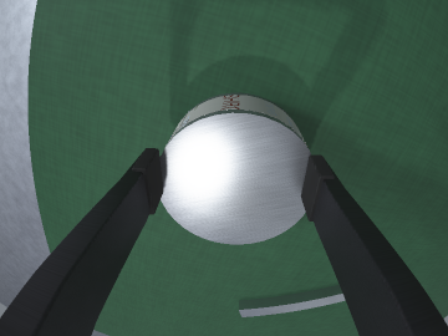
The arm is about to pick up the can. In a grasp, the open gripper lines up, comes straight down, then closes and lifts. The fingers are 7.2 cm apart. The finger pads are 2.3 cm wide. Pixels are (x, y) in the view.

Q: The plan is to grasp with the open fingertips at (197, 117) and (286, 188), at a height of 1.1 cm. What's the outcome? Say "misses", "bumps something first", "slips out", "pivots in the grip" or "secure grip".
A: bumps something first
